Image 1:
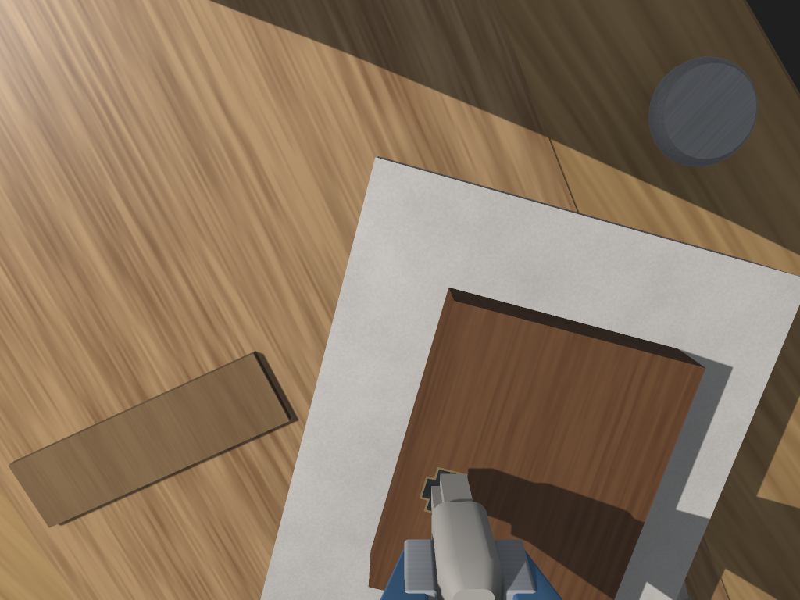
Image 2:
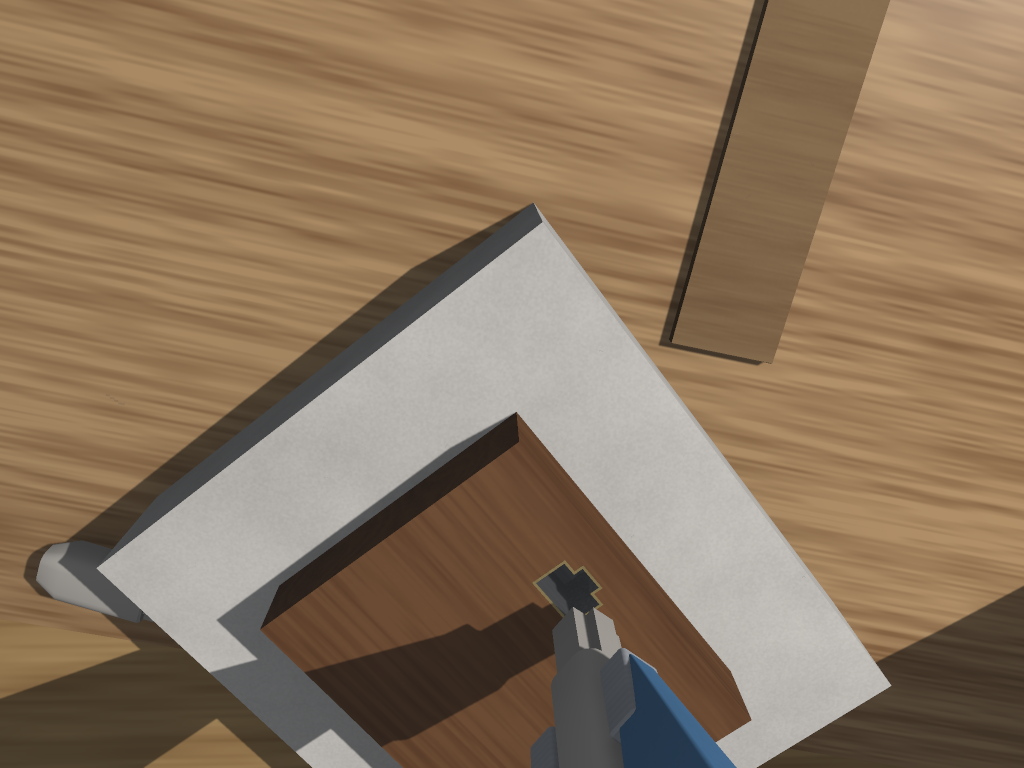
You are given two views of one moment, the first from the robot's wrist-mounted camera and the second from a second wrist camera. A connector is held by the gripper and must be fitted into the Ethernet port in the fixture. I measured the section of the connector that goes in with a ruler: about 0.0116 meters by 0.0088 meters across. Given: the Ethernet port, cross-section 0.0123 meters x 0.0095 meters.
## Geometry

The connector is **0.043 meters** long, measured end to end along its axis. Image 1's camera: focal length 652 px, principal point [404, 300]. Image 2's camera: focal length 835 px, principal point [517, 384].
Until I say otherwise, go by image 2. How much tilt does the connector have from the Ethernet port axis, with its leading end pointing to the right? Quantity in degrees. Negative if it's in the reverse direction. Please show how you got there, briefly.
Leading end at [585, 632]
30 mm back along its center line: [605, 742]
If it were straight, that would be at [605, 741]
The difference has a component of 0.7 px to the left
At about 6.12 px/mm, that's 0.7 / 6.12 = 0.1 mm
Its back end leans asin(0.1 / 30) = 0° that way
=> 0
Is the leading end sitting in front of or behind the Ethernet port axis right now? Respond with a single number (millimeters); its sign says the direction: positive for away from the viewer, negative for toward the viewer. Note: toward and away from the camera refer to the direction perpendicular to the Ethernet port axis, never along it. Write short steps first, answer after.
Image 2: leading end at [585, 632], Ethernet port at [567, 593]
Image 1: leading end at [452, 494], Ethernet port at [445, 492]
Let g be the gap along the axis, d the offset away from image 2's camera, and s the offset to the right in image 2
s ≈ 2.2 mm
In image 2 it looks 7.8 mm out along the axis: 0.54 g + 0.84 d - 0.01 s = 7.8
In image 1 it looks 0.6 mm out along the axis: 0.49 g - 0.54 d - 0.68 s = 0.6
Solving: g = 8.5 mm, d = 3.8 mm
=> +3.8
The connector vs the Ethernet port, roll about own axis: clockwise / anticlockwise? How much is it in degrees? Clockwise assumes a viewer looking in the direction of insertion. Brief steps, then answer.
Across its leading end, its midline runs from [571, 647] to [599, 616]
Matched to the Ethernet port, that would run from [567, 644] to [603, 620]
So it's rolled about 15° anticlockwise
=> Anticlockwise, 15°
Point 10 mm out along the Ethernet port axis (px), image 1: [448, 513]
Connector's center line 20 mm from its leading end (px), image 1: [461, 540]
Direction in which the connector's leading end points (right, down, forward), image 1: [-0.02, -0.22, 0.98]
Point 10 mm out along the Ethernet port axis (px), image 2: [572, 622]
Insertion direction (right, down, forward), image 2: [-0.03, -0.32, 0.95]
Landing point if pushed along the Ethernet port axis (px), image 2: [580, 608]
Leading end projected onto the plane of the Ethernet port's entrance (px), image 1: [450, 478]
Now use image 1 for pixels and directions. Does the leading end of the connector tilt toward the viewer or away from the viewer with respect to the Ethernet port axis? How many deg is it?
0°
